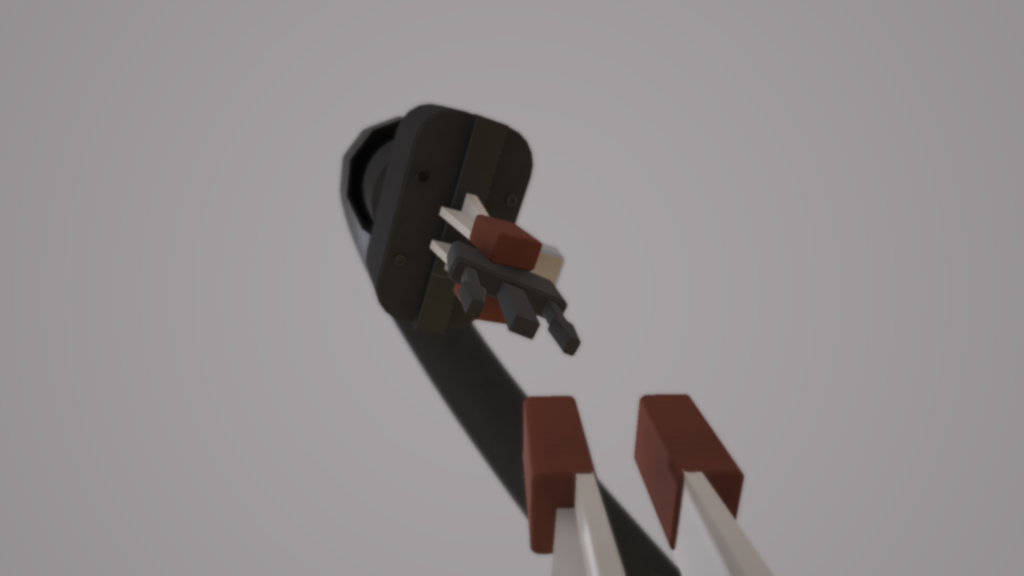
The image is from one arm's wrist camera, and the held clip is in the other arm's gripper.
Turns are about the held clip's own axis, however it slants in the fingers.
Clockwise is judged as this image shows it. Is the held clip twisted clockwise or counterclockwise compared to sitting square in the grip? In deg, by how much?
7 degrees clockwise
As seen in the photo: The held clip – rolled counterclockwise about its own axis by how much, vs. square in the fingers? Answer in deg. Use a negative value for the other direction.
-7
